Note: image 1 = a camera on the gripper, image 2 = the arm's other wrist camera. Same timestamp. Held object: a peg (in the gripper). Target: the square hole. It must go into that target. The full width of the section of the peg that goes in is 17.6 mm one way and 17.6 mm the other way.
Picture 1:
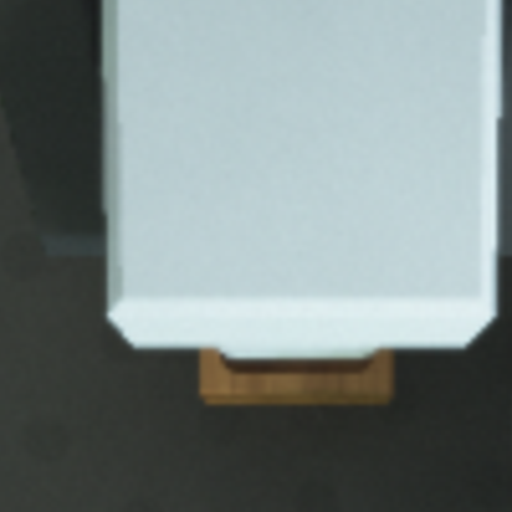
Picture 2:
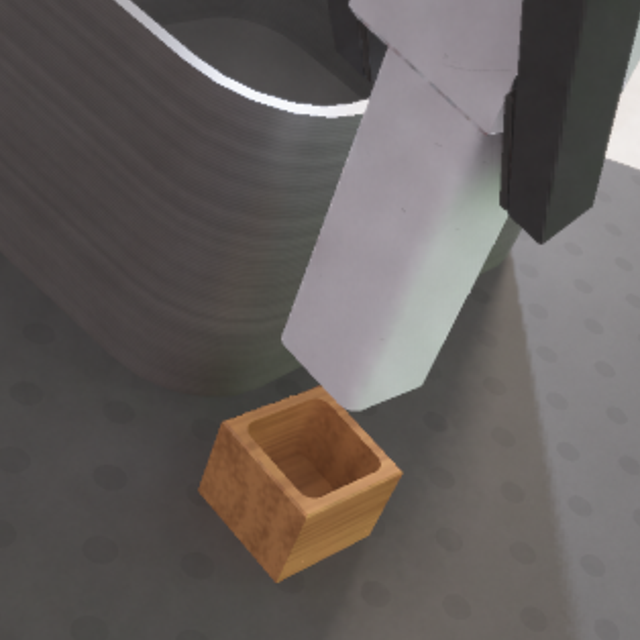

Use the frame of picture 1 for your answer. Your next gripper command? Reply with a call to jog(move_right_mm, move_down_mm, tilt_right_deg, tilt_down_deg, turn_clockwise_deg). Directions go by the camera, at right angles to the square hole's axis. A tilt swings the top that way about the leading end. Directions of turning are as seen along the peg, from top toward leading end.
jog(-0.1, 0.0, 0, 0, 0)
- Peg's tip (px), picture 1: (297, 268)
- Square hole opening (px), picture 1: (296, 292)
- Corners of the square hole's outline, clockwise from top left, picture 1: (217, 209), (376, 209), (375, 374), (218, 374)
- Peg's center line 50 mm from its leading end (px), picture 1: (299, 175)
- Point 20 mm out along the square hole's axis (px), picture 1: (296, 268)
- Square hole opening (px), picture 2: (315, 446)
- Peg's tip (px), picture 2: (353, 359)
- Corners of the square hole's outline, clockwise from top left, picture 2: (240, 425), (321, 395), (386, 466), (308, 502)
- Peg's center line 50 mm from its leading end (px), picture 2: (482, 66)
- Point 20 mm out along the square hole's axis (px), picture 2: (353, 360)
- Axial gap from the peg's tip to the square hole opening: 0.0202 m
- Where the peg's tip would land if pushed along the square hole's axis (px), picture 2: (315, 446)
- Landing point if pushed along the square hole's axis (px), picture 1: (297, 292)

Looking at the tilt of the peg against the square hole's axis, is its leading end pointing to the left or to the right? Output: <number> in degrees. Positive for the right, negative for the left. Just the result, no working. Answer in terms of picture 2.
0
